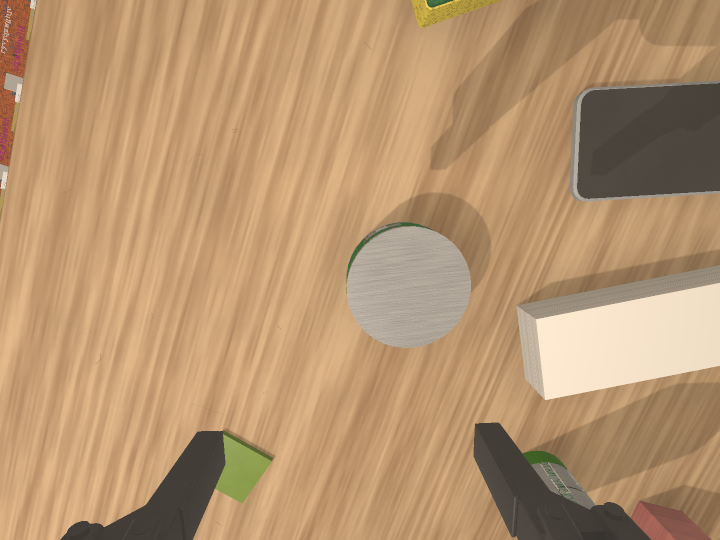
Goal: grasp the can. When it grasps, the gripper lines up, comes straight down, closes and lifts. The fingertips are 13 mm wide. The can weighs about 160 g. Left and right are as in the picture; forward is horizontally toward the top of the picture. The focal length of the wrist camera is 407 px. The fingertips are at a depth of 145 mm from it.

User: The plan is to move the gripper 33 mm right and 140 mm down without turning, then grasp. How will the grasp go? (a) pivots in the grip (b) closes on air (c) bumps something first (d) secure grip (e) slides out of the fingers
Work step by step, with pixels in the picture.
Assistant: Open fingertips: [331, 319] and [458, 317]
Their height above the table: 32 mm
Way in: a finger hits the can at [460, 309].
Answer: c

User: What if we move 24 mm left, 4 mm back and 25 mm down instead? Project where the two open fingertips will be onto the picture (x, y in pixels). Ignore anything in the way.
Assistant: [185, 419] and [399, 413]

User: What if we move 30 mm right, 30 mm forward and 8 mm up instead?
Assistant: [303, 379] and [576, 372]

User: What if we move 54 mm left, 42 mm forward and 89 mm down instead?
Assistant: [165, 276] and [330, 273]

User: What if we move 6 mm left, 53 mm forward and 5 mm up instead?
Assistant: [189, 306] and [469, 301]

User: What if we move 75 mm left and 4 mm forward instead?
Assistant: [4, 440] and [264, 433]

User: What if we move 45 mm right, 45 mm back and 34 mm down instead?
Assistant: [350, 486] and [540, 480]

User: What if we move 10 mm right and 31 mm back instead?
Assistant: [256, 521] and [495, 512]
